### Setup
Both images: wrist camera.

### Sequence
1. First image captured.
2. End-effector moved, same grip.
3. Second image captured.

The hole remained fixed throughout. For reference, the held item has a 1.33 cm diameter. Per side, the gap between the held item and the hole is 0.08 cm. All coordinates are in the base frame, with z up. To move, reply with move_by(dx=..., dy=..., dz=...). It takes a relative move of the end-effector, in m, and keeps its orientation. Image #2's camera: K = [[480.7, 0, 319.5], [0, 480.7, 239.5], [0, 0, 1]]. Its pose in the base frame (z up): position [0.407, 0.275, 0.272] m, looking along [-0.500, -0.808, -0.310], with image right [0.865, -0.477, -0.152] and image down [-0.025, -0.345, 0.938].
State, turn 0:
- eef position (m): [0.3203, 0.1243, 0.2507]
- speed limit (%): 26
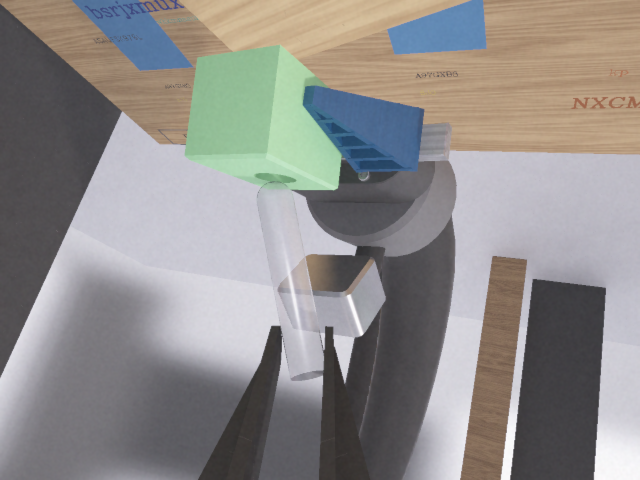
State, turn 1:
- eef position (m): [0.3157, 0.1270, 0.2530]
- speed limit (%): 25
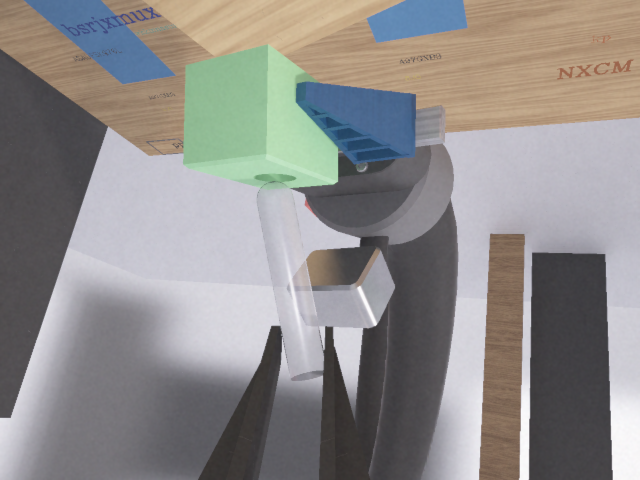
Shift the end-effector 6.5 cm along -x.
move_by(dx=-0.0650, dy=0.0000, dz=0.0000)
